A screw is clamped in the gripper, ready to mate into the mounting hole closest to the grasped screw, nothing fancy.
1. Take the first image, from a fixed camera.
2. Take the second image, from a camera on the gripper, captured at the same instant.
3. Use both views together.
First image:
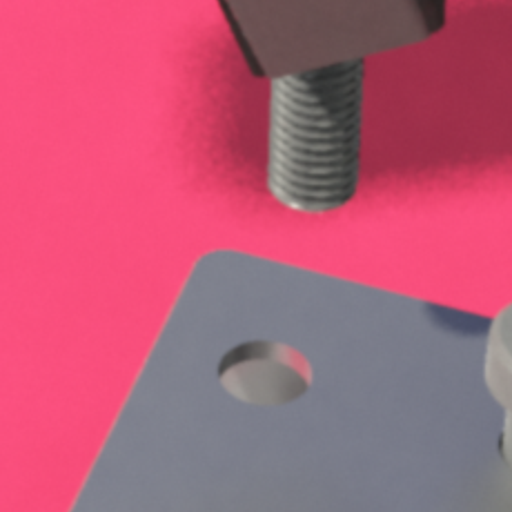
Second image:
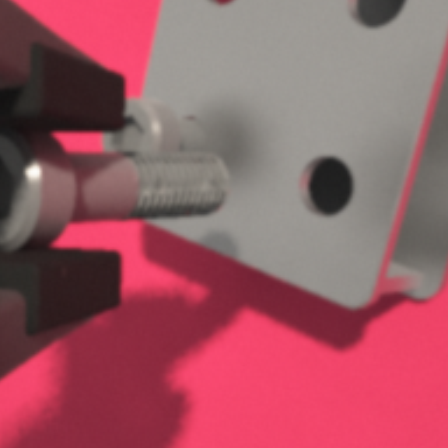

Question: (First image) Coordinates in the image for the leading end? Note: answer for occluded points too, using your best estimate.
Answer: (313, 186)
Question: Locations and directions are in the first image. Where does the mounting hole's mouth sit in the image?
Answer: (265, 372)
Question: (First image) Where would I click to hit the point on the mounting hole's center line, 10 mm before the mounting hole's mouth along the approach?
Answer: (270, 307)
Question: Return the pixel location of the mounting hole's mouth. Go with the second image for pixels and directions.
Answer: (325, 186)
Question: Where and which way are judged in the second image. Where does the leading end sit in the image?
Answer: (205, 183)
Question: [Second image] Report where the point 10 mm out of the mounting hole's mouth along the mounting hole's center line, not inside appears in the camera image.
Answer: (292, 185)
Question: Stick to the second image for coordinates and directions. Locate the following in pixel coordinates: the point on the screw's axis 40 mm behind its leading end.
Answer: (7, 189)
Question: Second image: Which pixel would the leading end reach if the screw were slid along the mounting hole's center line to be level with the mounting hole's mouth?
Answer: (307, 186)
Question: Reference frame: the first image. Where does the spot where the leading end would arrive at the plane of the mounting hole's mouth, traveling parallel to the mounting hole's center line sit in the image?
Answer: (297, 374)
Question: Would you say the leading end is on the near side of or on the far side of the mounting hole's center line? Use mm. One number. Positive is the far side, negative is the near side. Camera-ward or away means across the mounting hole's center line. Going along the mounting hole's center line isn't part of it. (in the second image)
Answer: +3.7
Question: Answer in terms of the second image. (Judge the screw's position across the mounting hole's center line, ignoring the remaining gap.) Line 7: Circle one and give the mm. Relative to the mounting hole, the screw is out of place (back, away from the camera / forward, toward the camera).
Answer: Back, away from the camera, 3.7 mm
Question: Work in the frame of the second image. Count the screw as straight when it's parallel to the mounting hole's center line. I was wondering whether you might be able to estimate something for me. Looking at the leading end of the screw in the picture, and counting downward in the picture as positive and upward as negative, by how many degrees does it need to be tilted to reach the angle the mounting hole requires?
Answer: +2.0°
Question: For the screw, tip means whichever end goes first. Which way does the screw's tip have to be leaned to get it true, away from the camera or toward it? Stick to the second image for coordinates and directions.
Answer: Toward
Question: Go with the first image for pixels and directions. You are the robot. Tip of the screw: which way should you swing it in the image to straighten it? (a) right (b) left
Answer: b
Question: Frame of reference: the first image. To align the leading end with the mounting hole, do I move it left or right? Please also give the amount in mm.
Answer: left, 3.7 mm
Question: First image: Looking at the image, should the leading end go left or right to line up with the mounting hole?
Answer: left
